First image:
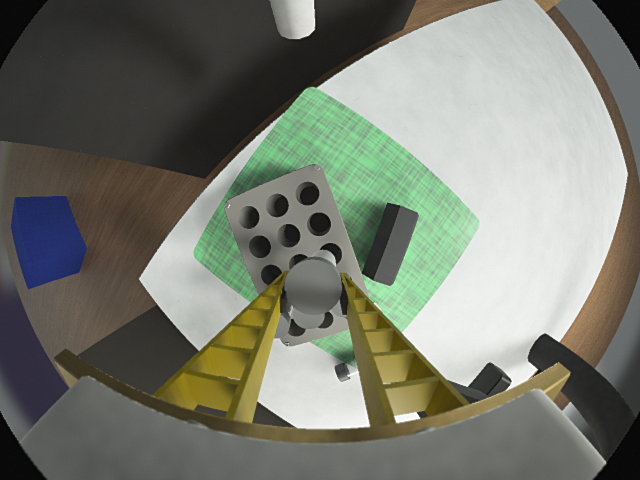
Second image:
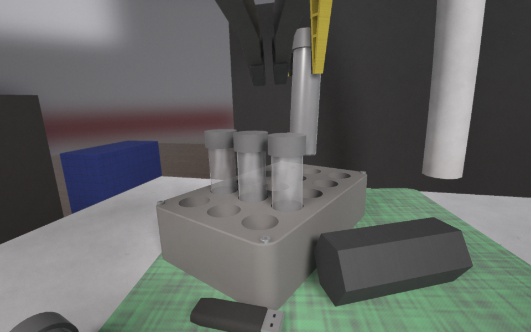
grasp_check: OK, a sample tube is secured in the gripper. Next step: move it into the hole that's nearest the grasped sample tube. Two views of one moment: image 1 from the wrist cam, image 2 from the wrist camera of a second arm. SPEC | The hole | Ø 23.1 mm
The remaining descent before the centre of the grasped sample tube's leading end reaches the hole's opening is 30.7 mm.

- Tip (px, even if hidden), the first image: (322, 262)
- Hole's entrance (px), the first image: (330, 254)
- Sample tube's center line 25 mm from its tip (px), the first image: (321, 266)
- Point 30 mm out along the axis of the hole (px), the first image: (331, 261)
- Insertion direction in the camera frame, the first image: [0.02, -0.13, 0.99]
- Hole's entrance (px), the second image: (308, 193)
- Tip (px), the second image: (302, 154)
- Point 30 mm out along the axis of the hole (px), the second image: (308, 156)
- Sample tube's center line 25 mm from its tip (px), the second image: (303, 122)
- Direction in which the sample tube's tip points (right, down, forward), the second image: [-0.04, 0.99, 0.14]
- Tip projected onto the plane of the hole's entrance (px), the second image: (301, 191)
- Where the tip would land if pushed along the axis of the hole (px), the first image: (323, 255)

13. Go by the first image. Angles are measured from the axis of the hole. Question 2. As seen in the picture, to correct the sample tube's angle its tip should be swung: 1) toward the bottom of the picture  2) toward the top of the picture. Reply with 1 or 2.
2

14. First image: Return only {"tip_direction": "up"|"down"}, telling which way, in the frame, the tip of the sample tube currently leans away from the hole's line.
{"tip_direction": "down"}

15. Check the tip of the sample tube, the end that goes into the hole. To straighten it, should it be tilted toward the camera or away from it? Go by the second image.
Away from it

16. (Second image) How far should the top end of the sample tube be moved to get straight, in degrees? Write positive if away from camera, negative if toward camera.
-6°
